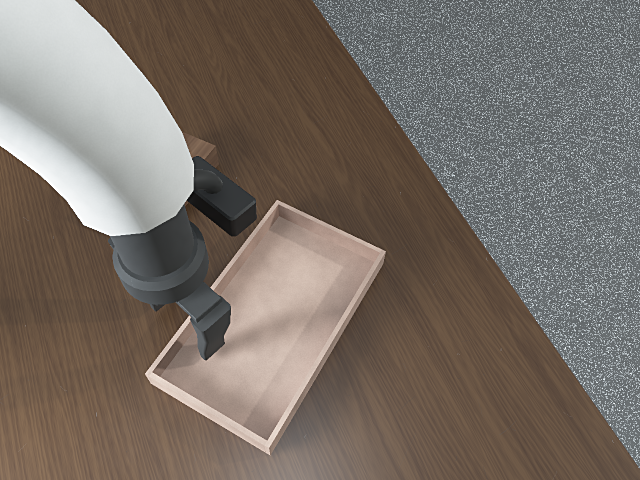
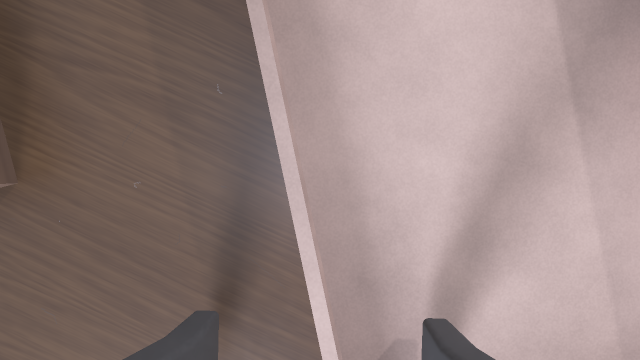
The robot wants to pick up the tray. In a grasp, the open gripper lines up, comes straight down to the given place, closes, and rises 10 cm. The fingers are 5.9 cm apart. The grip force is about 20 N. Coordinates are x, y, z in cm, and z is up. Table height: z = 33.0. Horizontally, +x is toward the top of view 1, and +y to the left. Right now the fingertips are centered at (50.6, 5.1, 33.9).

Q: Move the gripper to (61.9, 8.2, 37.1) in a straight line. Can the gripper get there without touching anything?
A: No
